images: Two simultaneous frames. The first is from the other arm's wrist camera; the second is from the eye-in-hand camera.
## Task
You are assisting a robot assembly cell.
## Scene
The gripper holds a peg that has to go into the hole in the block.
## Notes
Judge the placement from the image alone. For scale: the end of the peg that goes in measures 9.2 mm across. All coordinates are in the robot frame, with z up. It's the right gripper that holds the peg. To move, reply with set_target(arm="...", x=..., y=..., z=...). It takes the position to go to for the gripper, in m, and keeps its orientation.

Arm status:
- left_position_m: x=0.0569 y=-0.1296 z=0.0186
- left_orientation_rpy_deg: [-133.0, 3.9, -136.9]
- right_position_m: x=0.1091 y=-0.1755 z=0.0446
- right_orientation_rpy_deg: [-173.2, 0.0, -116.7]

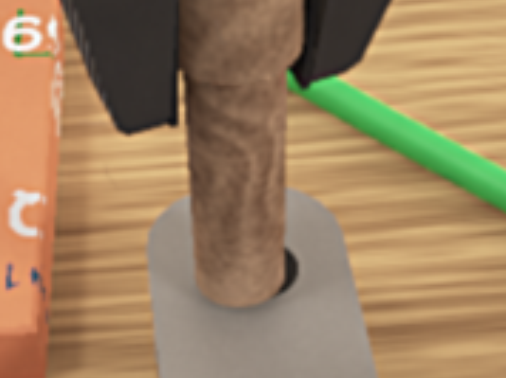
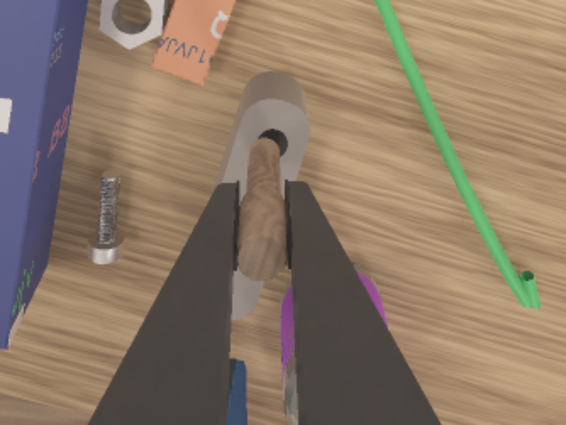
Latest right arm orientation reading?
[-173.2, 0.0, -116.7]
